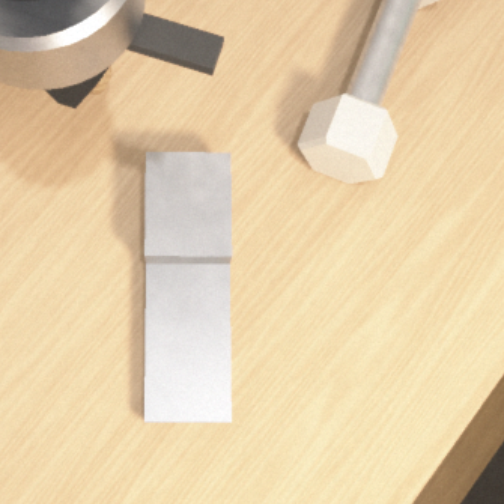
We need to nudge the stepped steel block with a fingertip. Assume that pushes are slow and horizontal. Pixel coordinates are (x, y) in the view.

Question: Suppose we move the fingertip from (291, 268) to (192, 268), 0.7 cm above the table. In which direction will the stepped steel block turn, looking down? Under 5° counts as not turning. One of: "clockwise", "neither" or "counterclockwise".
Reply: neither
